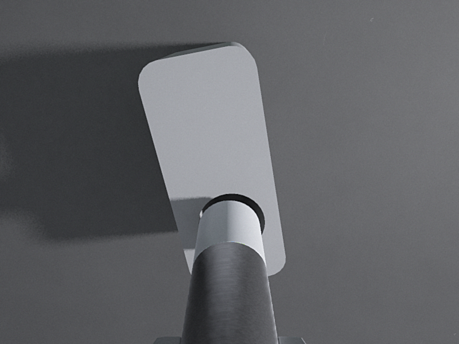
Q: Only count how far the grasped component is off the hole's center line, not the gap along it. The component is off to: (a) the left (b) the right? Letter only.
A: a
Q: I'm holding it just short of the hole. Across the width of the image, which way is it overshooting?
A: To the left.
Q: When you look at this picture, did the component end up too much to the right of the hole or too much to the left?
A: left
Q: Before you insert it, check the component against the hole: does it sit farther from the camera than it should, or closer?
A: Closer
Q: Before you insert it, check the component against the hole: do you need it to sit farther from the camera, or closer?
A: Farther
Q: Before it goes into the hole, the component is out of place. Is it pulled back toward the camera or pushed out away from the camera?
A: Pulled back
